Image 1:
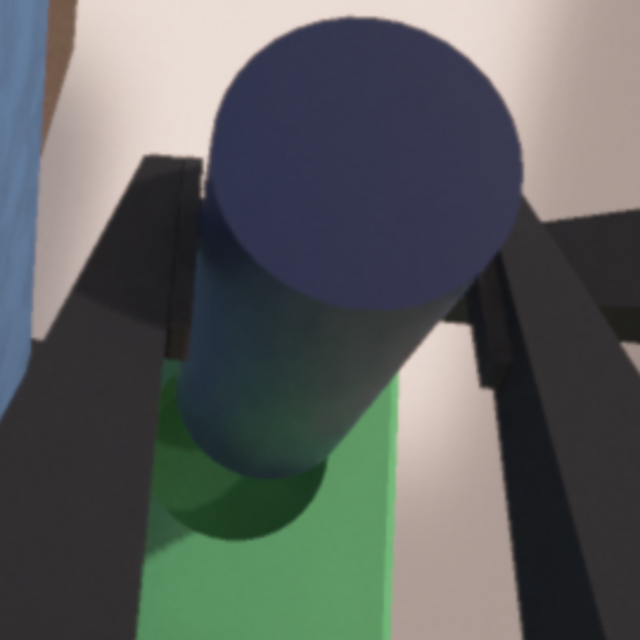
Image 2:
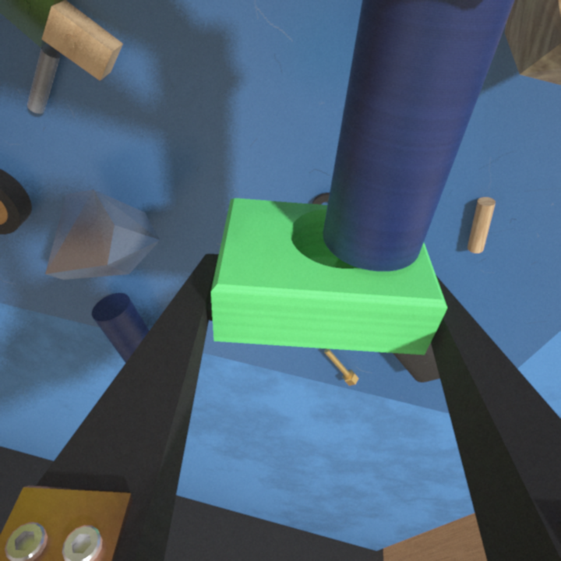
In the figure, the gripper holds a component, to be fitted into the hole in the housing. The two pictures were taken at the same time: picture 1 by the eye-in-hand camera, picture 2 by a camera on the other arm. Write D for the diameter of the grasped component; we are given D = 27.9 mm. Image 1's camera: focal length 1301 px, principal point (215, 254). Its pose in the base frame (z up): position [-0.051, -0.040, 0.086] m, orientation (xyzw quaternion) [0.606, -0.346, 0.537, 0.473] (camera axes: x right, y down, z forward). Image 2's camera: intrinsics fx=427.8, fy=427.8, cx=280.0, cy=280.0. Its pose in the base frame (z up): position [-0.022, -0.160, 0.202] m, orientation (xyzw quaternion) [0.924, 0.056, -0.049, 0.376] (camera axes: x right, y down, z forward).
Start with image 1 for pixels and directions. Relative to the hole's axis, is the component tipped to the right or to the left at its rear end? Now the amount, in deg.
0 degrees

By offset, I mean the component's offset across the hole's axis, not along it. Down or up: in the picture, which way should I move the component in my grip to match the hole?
down

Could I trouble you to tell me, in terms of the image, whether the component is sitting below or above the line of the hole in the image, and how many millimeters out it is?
Above, 8.3 mm

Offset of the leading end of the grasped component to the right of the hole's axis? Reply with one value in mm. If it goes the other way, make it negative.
4.7

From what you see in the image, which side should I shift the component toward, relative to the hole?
The left
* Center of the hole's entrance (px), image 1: (235, 445)
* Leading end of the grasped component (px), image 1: (266, 388)
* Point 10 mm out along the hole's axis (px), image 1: (240, 432)
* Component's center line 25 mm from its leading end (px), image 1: (284, 347)
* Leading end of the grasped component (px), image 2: (371, 239)
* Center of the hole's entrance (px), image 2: (338, 236)
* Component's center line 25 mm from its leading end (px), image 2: (392, 158)
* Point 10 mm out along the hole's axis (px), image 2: (344, 208)
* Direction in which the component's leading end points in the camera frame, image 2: [-0.07, 0.73, 0.68]
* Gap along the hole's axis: 2.8 mm
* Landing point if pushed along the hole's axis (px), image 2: (369, 247)
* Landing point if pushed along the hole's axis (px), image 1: (265, 392)
